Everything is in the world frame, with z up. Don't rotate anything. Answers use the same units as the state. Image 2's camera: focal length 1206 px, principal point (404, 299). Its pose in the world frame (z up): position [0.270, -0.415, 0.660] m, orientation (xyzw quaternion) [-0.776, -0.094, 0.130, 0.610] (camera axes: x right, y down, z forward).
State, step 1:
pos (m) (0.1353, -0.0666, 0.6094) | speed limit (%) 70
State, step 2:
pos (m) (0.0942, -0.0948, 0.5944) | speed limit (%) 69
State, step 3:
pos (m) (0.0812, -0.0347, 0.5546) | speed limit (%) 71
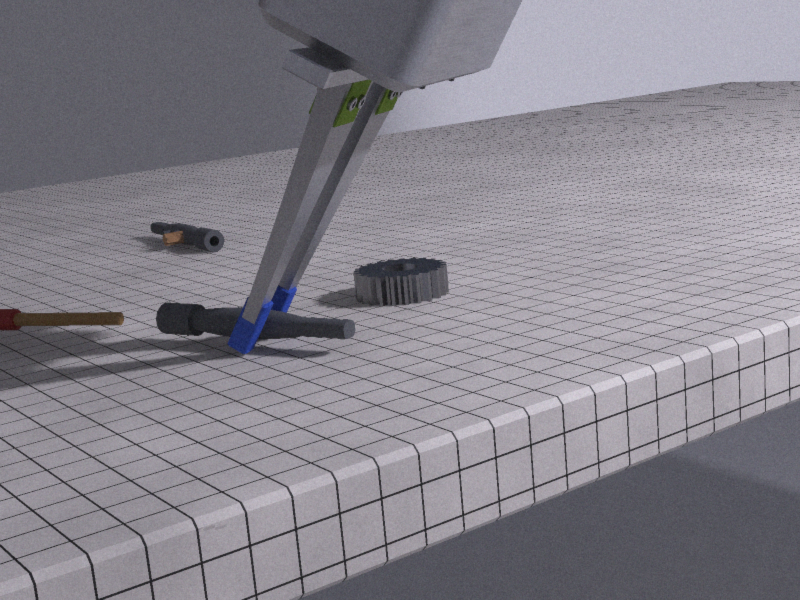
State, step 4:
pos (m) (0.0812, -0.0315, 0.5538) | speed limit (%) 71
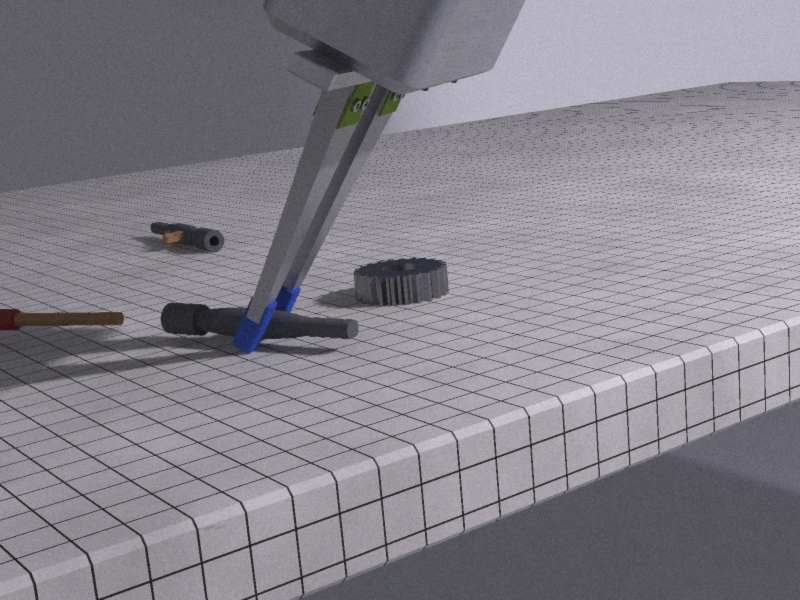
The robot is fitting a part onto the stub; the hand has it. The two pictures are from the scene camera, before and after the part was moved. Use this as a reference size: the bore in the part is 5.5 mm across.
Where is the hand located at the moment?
(0.0812, -0.0315, 0.5538)
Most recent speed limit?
71%
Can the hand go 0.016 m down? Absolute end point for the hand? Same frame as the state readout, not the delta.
(0.0812, -0.0315, 0.5378)
